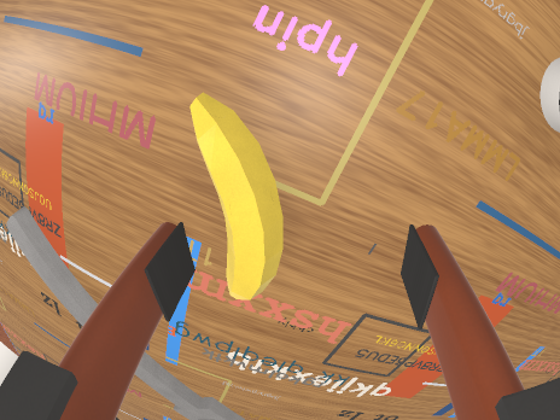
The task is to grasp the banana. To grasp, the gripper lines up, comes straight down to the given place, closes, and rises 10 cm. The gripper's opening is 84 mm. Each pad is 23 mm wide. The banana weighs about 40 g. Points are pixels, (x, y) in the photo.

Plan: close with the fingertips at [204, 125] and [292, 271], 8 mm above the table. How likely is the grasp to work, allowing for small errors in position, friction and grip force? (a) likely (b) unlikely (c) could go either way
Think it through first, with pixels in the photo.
Way in: a finger hits the banana at [213, 118].
Answer: b
